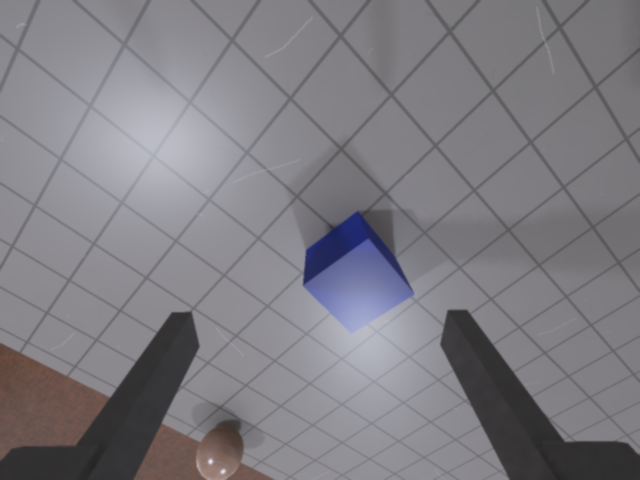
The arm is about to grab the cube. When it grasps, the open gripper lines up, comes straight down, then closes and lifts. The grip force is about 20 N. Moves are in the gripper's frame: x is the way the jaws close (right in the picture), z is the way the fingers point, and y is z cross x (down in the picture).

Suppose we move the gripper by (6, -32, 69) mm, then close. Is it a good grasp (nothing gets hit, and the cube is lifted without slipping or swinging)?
No
